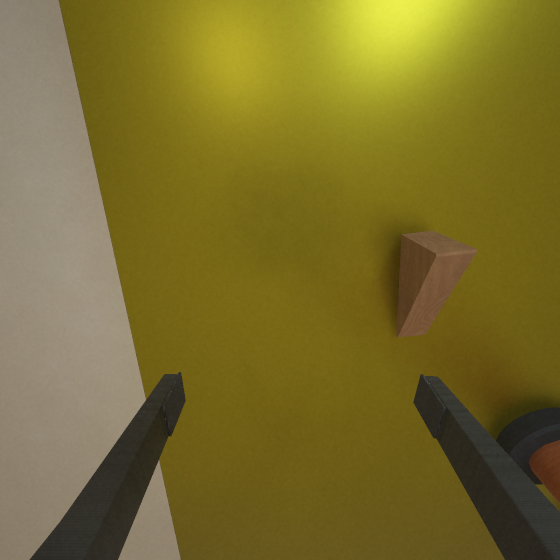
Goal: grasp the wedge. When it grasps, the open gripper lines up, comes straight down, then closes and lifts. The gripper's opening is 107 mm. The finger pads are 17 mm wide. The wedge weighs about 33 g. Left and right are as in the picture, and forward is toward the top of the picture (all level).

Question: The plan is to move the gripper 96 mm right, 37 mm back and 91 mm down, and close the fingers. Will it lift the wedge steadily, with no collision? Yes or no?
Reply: No
